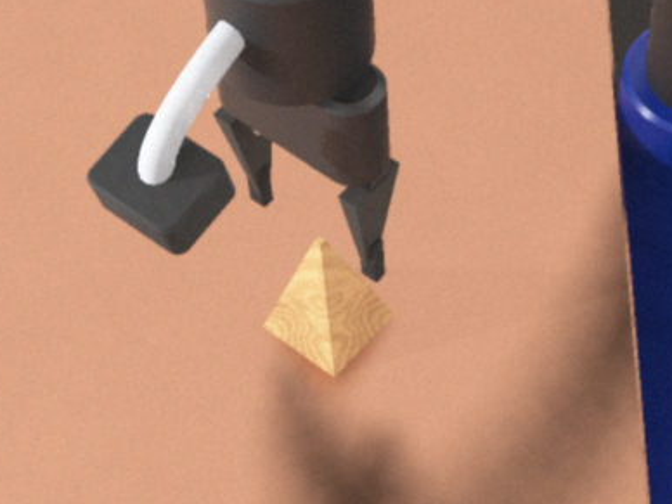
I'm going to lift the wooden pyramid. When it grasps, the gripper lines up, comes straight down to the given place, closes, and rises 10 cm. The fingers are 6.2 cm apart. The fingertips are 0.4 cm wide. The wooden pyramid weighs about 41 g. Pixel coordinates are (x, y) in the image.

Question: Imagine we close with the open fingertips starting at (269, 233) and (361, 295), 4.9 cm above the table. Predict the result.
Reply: It's held firmly, and lifts cleanly.
